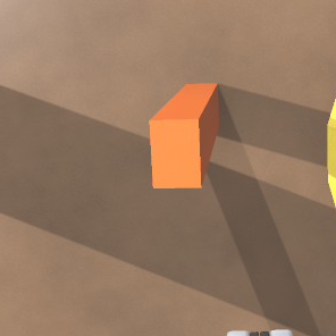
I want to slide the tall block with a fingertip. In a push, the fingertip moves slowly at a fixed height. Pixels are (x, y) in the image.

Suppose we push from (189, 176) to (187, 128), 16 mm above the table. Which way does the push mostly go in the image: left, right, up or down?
up

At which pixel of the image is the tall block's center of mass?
(192, 124)

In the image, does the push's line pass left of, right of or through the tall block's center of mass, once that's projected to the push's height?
Left of it

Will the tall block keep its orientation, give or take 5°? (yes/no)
no
